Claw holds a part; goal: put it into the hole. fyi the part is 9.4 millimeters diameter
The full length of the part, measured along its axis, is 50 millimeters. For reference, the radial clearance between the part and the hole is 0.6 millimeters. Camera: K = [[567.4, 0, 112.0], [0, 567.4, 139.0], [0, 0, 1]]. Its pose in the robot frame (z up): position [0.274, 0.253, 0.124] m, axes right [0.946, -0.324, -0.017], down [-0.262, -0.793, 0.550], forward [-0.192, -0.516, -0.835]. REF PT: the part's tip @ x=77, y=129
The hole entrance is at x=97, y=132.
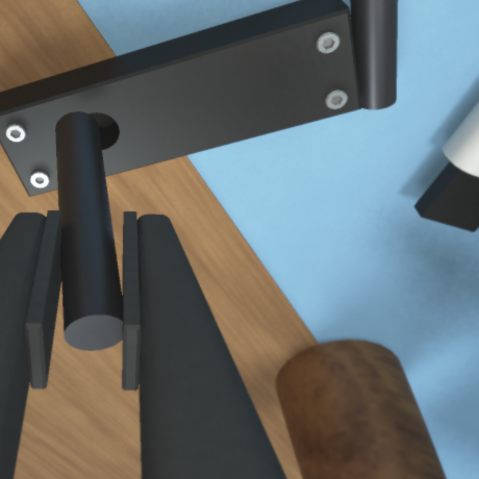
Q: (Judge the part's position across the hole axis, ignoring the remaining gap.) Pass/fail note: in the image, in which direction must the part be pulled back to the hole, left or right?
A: Right
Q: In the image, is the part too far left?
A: Yes
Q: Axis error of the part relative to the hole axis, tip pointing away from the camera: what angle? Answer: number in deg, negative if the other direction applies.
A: -5
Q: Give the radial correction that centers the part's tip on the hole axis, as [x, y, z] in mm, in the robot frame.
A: [1.6, -7.3, 0.0]
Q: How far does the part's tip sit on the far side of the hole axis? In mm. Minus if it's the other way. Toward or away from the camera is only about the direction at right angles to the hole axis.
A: -5.9
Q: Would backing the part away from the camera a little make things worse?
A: No
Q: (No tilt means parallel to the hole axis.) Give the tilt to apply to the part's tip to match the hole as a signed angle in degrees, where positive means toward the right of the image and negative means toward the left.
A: +7°
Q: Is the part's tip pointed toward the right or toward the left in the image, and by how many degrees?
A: Toward the left, 7°
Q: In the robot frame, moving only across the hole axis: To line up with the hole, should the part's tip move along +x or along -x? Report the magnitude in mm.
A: 1.6 mm +x
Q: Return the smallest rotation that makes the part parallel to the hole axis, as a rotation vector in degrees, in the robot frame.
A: [-8, -5, 0]
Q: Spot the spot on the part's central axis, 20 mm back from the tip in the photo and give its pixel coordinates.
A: x=83, y=194
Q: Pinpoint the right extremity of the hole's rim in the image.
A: x=119, y=134
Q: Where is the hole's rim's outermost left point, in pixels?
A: x=74, y=129
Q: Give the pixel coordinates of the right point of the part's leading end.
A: x=98, y=129
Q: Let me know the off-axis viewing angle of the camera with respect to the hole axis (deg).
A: 33
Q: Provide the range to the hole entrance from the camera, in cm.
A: 13.3 cm
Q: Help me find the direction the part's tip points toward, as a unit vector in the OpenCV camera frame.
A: [-0.10, -0.63, 0.77]
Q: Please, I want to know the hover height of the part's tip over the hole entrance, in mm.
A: 8.9
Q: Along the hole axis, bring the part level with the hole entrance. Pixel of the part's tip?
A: x=79, y=108
